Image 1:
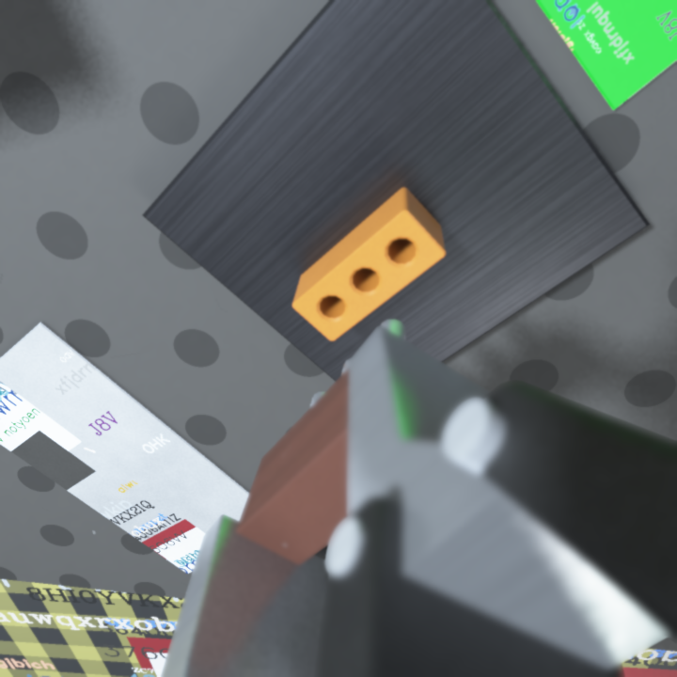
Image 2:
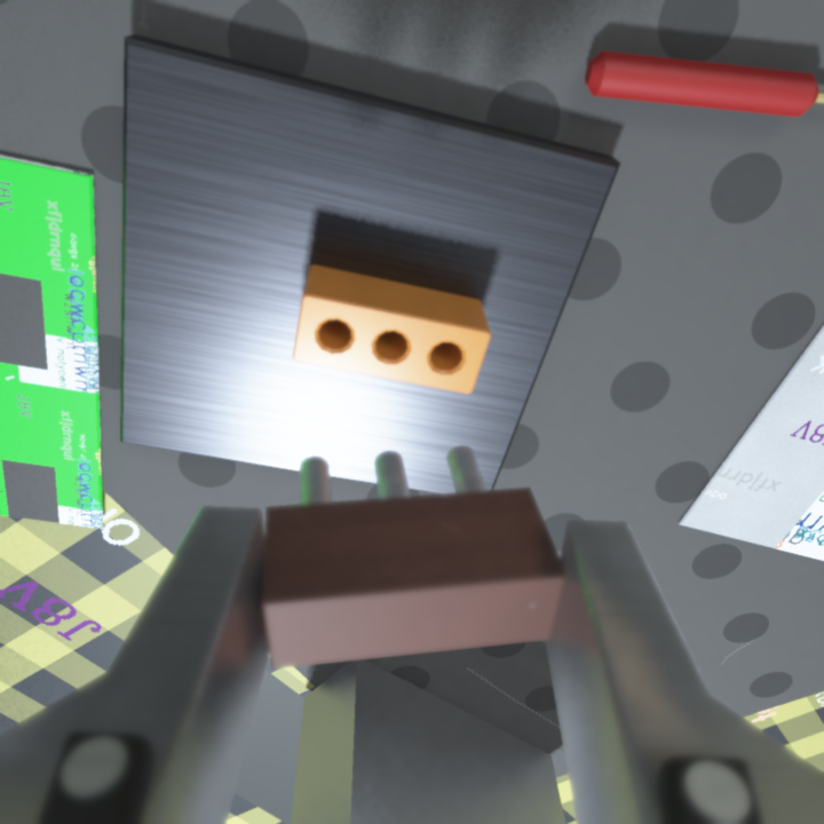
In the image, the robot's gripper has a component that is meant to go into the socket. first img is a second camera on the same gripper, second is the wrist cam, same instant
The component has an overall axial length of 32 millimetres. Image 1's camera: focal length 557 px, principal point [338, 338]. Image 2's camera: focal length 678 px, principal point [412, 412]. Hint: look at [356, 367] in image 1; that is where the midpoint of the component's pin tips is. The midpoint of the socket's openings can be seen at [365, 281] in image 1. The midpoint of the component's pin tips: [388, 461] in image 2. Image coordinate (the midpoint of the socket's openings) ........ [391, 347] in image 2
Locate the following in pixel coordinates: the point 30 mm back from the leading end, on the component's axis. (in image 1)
[327, 492]
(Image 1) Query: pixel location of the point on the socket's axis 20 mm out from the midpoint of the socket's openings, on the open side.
[362, 323]
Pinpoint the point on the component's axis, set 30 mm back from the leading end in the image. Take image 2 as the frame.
[414, 610]
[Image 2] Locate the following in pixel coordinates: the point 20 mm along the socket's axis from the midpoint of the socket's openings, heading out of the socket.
[392, 397]
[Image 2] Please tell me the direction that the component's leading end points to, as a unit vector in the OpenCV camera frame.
[-0.14, -0.58, 0.80]
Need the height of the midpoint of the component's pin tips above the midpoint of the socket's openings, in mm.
38 mm
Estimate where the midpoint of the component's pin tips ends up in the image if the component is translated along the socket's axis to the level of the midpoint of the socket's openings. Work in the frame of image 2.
[387, 351]
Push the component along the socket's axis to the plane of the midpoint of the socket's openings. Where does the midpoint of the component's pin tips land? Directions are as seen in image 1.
[364, 276]
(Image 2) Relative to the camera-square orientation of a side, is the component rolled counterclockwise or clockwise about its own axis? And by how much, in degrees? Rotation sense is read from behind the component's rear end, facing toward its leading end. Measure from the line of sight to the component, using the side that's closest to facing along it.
clockwise, 8.3 deg
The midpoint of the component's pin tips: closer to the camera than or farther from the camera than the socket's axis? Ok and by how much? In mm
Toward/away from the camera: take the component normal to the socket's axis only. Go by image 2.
farther, 1 mm
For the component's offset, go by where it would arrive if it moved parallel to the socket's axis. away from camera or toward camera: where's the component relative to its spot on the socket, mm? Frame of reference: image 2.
away from camera, 1 mm
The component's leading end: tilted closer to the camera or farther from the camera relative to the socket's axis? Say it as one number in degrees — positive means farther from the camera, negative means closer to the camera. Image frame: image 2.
-2.4
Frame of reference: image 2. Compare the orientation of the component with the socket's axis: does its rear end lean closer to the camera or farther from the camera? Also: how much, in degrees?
farther, 2.4 deg
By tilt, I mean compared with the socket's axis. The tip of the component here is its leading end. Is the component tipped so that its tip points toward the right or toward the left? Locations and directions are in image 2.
Its tip points toward the left.
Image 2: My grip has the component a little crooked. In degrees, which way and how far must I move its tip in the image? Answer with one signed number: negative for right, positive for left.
-6.0°
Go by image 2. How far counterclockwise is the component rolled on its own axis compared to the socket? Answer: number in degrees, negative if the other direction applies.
12.0
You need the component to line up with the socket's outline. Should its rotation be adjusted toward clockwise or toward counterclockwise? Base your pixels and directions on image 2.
It should be adjusted toward clockwise.
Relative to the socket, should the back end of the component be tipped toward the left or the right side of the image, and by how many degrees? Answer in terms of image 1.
Toward the right side, 5.0 degrees
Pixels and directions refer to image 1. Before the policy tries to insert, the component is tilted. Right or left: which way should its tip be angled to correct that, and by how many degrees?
Left, 5.0 degrees
